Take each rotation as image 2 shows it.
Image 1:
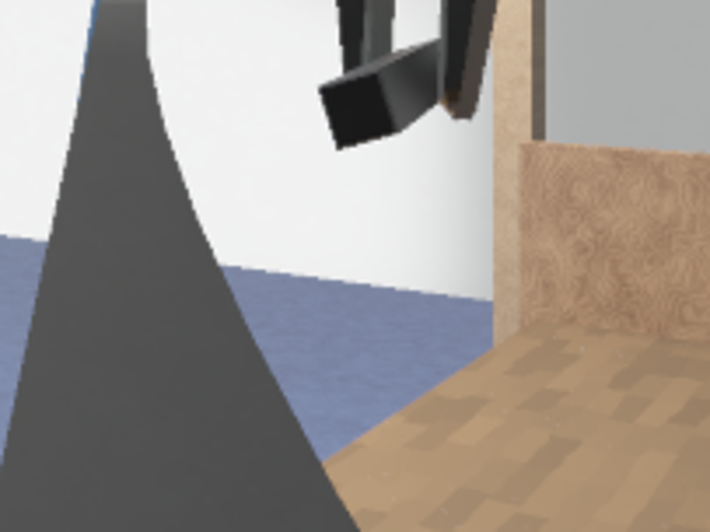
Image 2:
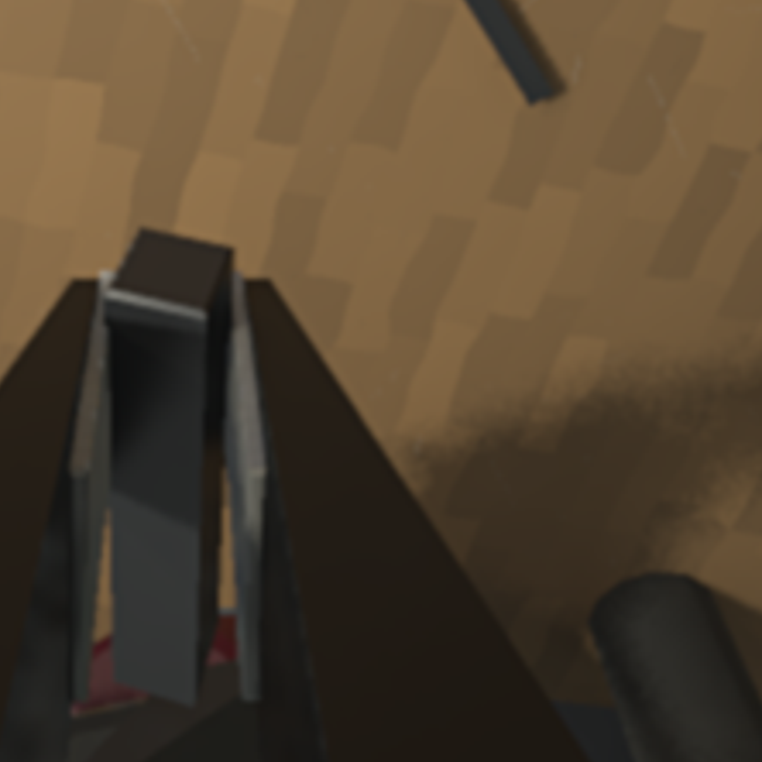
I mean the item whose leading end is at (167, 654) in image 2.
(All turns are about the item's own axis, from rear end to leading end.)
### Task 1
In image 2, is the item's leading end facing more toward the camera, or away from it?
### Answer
away
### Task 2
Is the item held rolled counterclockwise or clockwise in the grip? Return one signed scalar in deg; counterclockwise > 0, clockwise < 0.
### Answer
-18
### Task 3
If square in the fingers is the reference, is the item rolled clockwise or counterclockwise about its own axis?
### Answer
clockwise
